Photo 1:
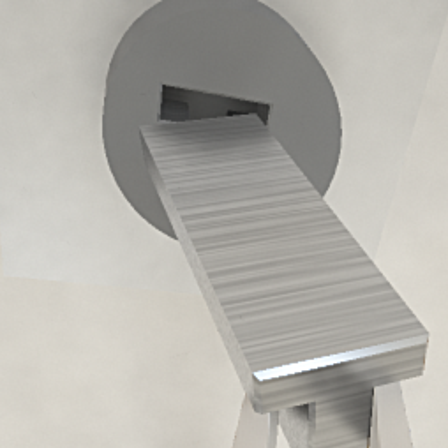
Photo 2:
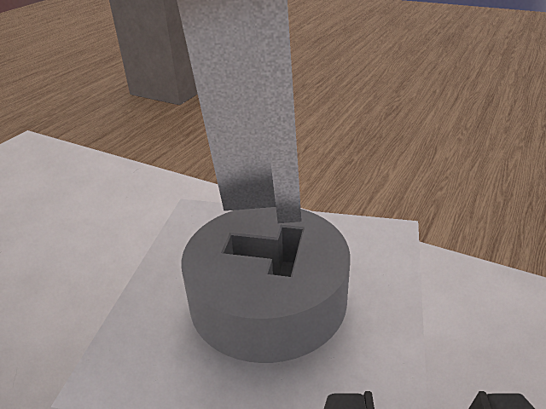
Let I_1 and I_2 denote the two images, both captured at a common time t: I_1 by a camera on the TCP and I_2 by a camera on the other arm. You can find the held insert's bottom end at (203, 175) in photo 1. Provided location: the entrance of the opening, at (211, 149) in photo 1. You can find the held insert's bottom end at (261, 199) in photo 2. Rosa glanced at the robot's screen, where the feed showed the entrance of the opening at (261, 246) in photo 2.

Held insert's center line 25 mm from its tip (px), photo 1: (222, 208)
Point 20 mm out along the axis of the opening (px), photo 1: (215, 169)
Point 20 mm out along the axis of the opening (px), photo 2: (259, 217)
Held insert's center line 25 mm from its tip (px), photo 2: (256, 161)
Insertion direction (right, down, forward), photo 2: [0.04, 0.81, 0.58]
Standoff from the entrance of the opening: 28.0 mm
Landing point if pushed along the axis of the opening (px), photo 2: (264, 240)
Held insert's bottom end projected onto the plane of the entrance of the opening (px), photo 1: (198, 146)
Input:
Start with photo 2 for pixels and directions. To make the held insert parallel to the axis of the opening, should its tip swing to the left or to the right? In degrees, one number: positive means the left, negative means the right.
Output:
3
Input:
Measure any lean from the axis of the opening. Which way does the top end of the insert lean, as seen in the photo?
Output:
Left
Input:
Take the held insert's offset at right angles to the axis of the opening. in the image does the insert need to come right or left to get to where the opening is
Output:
left
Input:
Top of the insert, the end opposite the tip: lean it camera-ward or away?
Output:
Away
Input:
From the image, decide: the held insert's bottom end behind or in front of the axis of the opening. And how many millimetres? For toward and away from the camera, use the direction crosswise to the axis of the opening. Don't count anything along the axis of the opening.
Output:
4.7 mm behind
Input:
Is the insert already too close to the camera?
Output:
No
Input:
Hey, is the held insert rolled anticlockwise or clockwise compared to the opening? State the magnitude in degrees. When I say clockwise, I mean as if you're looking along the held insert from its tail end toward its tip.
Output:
13° anticlockwise
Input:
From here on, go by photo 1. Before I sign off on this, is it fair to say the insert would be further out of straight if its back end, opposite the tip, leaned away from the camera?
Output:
Yes
